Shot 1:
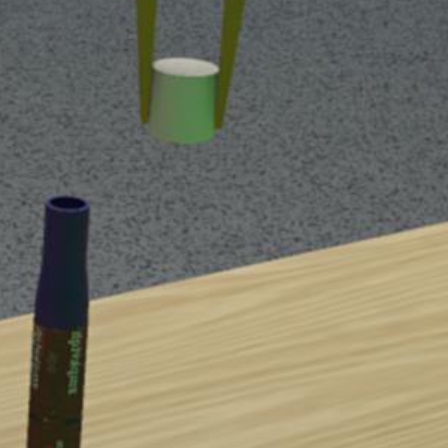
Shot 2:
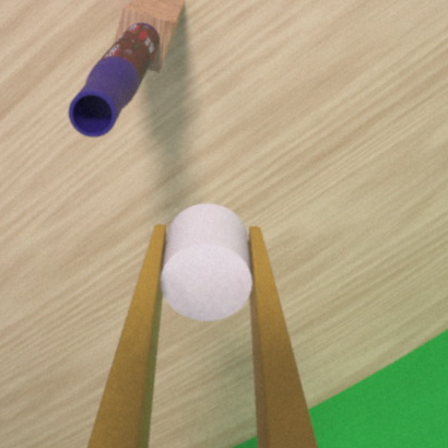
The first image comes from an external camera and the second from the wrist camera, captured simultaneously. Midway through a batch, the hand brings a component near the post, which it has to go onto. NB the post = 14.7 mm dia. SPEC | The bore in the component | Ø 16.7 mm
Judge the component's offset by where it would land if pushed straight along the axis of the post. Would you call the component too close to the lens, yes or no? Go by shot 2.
No
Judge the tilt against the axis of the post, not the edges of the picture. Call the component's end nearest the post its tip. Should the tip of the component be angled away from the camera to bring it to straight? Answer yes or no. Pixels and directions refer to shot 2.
no
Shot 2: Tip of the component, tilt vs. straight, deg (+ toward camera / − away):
-2°
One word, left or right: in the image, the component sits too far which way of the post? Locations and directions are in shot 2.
right
